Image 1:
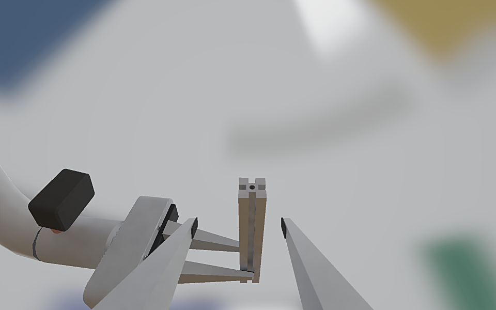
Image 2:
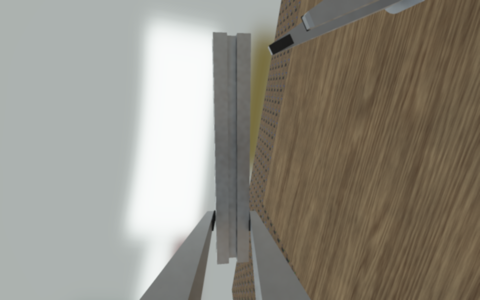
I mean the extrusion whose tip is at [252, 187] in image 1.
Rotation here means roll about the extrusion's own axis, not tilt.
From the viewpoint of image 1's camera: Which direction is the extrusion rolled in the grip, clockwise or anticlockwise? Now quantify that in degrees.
anticlockwise, 7°
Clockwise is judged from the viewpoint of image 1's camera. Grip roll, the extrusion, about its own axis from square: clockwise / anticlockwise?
anticlockwise
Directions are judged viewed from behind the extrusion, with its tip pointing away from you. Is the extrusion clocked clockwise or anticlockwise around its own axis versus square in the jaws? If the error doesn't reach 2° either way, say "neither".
clockwise
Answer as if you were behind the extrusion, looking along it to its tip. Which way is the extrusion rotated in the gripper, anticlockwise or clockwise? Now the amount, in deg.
clockwise, 7°
